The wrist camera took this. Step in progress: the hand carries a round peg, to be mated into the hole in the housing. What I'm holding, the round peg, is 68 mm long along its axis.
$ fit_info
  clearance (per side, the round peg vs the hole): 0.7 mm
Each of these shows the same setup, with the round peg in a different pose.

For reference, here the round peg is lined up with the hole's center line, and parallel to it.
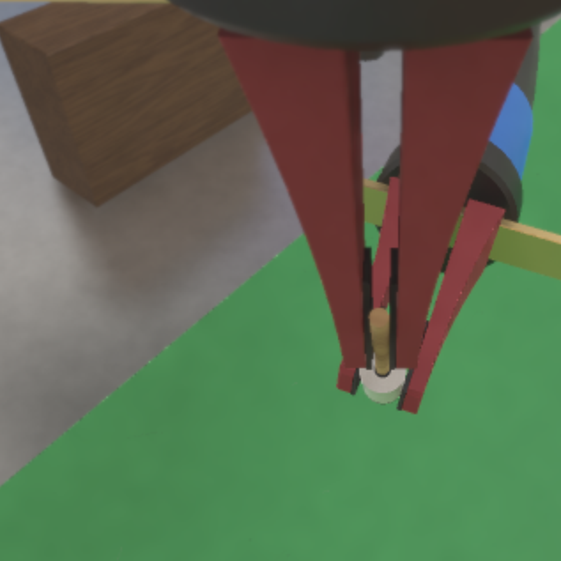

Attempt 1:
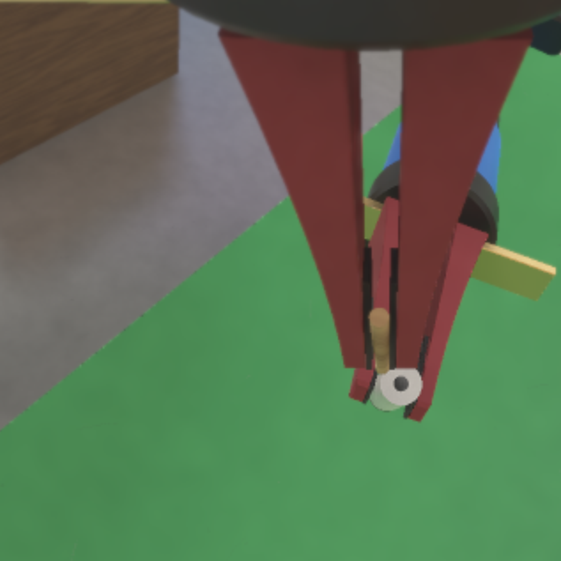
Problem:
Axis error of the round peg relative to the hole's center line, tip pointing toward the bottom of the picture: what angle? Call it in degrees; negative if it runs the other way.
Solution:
2

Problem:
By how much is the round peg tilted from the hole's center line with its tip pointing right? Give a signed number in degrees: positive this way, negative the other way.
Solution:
10
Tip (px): (382, 367)

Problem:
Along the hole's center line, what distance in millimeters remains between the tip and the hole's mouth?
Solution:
Unclear when looking along the axis: about 21 to 45 mm. A look from the side would help.

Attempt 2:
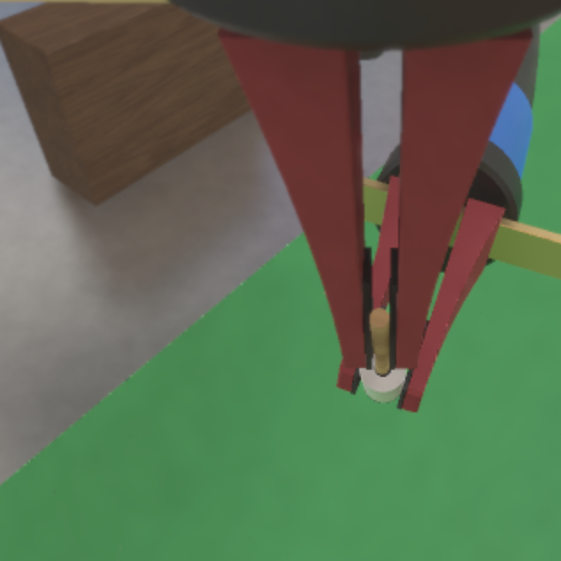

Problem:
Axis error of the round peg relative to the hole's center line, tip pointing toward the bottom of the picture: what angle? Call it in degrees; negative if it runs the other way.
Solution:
0

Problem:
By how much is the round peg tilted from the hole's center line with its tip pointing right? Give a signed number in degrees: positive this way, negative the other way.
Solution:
0
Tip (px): (382, 367)

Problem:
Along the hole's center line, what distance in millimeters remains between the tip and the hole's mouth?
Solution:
Unclear when looking along the axis: about 0 to 20 mm. A look from the side would help.

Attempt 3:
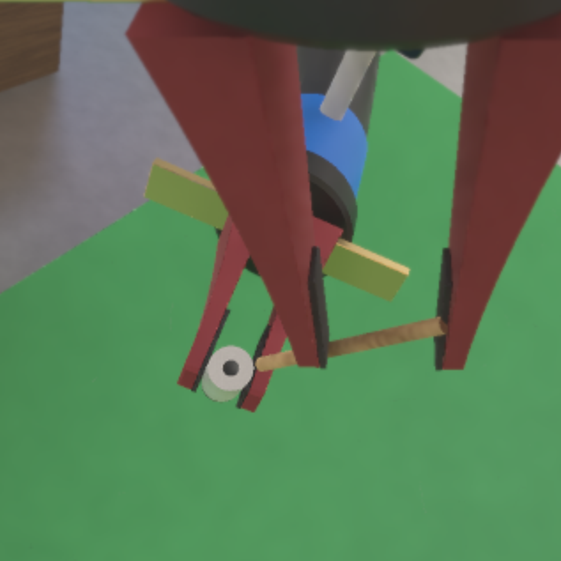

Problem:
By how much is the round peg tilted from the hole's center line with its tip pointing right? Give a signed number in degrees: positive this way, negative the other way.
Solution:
-31
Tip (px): (261, 364)

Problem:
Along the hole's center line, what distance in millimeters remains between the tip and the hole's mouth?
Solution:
Unclear when looking along the axis: about 24 to 48 mm. A look from the side would help.

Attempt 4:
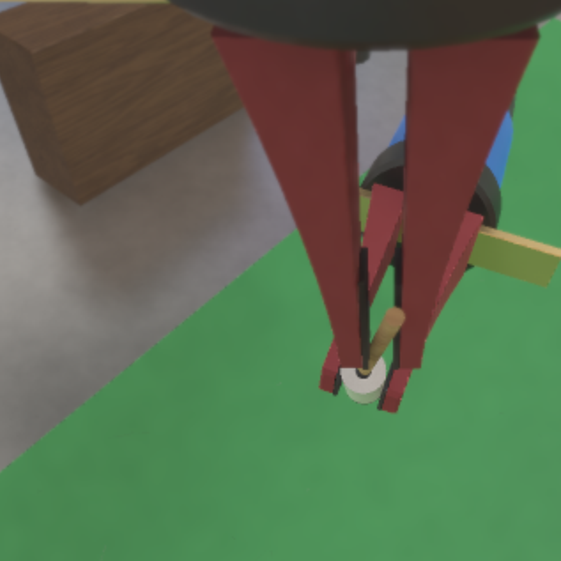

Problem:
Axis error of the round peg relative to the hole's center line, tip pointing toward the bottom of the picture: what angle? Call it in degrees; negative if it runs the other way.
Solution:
0

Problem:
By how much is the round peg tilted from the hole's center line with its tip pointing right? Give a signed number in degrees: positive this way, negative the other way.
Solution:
-6
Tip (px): (365, 368)

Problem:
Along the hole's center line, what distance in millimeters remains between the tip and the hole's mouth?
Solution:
Unclear when looking along the axis: about 7 to 29 mm. A look from the side would help.

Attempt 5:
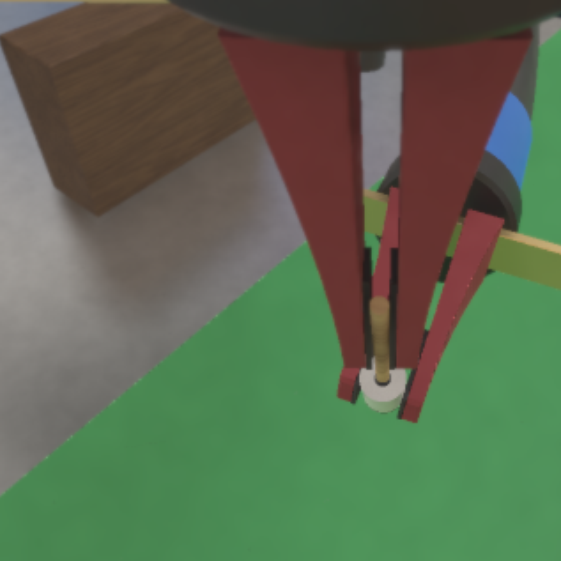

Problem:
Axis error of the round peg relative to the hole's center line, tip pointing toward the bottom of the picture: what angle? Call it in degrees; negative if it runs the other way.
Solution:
4

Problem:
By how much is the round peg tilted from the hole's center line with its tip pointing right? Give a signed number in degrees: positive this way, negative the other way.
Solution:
0
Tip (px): (382, 375)

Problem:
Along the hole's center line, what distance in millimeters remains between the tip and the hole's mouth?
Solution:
Unclear when looking along the axis: about 0 to 22 mm. A look from the side would help.

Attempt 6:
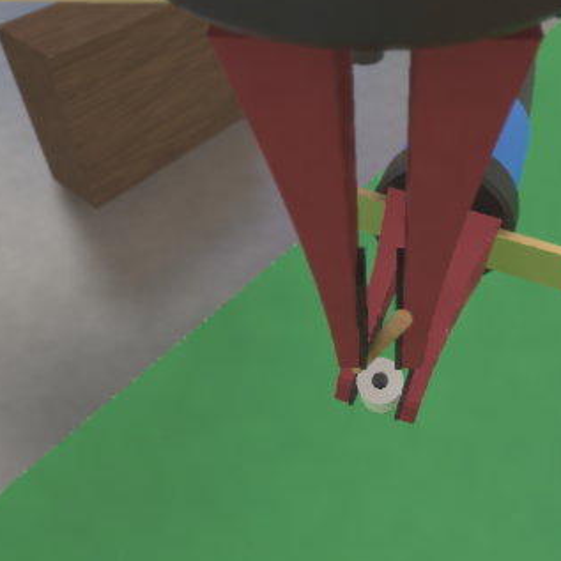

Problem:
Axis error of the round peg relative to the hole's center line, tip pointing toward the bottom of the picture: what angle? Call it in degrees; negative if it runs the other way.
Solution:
0

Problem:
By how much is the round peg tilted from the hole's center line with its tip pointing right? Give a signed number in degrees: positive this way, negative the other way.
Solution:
-11
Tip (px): (357, 366)

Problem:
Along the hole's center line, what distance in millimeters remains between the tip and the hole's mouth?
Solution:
Unclear when looking along the axis: about 3 to 25 mm. A look from the side would help.

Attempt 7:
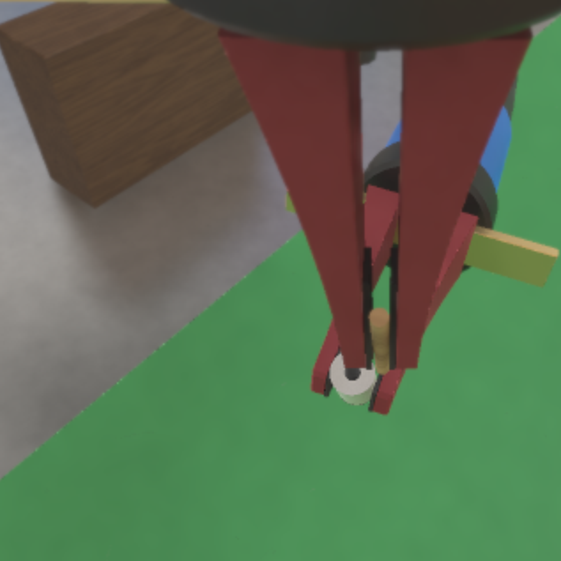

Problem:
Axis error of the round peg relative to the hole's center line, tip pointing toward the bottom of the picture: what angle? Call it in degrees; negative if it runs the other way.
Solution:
0

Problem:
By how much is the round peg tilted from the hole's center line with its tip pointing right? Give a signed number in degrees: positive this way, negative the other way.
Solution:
0
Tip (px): (382, 367)

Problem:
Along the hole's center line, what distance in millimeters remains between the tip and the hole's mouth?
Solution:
Unclear when looking along the axis: about 7 to 30 mm. A look from the side would help.
